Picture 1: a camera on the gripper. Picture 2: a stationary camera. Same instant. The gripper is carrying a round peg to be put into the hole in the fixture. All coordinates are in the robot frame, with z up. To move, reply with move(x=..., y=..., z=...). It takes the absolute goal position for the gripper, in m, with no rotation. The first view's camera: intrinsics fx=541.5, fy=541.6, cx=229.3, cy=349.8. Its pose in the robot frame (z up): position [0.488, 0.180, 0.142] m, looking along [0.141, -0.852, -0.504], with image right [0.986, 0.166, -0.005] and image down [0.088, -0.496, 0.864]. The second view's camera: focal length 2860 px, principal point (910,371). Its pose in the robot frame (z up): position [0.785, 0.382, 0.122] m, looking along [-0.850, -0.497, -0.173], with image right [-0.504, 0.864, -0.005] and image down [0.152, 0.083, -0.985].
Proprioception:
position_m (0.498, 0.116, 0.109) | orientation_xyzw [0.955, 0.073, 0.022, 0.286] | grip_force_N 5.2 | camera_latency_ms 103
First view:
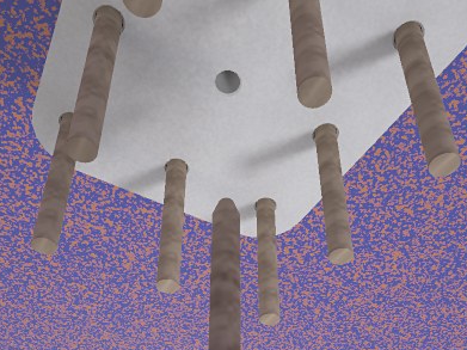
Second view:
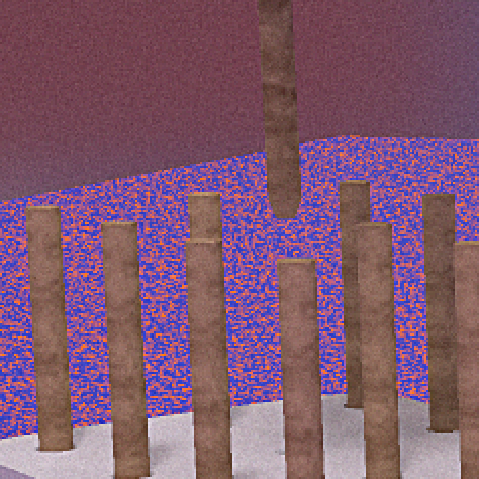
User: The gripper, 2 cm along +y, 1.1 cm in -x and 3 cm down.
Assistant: move(x=0.487, y=0.136, z=0.079)
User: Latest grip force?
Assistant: 5.2 N
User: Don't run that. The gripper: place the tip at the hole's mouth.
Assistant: move(x=0.498, y=0.116, z=0.077)
